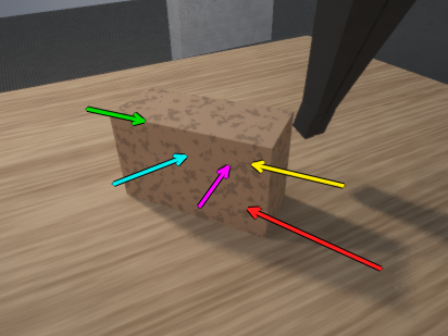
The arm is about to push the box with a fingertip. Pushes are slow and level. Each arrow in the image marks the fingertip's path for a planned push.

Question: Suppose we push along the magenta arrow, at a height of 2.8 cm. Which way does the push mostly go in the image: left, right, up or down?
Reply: up

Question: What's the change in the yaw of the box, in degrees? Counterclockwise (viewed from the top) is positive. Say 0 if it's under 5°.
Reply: 22
